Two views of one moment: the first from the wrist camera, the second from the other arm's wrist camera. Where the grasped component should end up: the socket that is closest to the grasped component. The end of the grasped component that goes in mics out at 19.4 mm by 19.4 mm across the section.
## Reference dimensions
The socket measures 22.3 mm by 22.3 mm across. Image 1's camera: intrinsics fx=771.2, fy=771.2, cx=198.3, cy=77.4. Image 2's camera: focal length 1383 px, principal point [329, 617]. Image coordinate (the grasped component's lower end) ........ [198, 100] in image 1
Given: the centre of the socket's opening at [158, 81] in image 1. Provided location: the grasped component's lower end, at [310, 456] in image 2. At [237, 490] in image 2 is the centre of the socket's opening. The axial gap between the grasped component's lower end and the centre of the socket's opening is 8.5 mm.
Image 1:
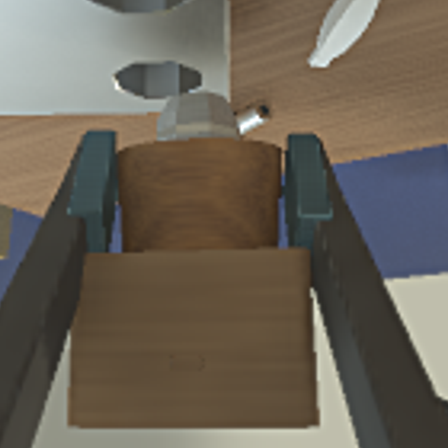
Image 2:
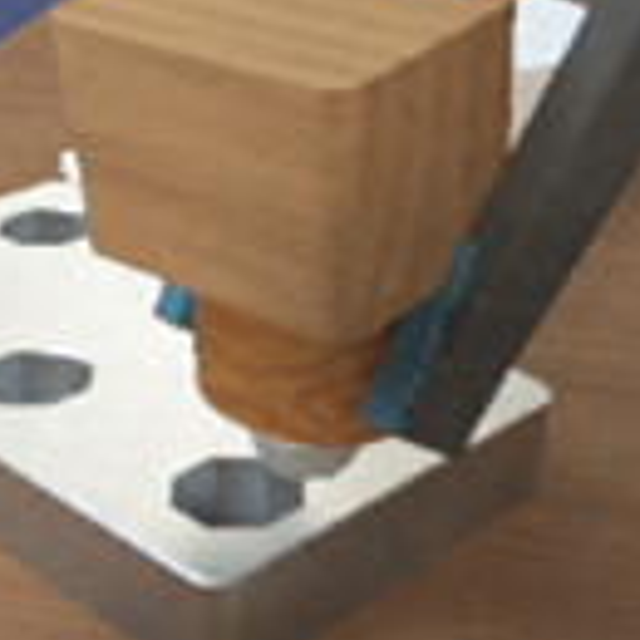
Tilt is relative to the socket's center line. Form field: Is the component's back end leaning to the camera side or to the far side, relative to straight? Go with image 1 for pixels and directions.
The back end leans 5° to the far side.
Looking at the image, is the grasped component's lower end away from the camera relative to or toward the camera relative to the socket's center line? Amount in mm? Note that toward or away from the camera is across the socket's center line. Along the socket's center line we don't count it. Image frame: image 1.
toward, 7 mm
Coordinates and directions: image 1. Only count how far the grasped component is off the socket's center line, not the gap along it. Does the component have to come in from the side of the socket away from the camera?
No
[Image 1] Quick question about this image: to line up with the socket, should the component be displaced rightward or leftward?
It should be displaced leftward.
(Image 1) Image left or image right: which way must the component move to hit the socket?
Image left
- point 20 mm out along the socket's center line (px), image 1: [156, 154]
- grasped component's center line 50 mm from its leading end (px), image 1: [200, 311]
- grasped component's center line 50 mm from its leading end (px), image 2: [292, 167]
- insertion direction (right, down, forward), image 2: [-0.02, 0.79, 0.62]
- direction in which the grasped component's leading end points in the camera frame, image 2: [0.04, 0.74, 0.67]
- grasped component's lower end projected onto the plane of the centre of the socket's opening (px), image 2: [309, 499]
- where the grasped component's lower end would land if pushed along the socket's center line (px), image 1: [198, 69]
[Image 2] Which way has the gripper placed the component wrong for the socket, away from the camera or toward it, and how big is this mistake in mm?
Toward the camera, 3 mm.
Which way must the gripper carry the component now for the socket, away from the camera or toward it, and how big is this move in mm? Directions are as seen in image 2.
Away from the camera, 3 mm.
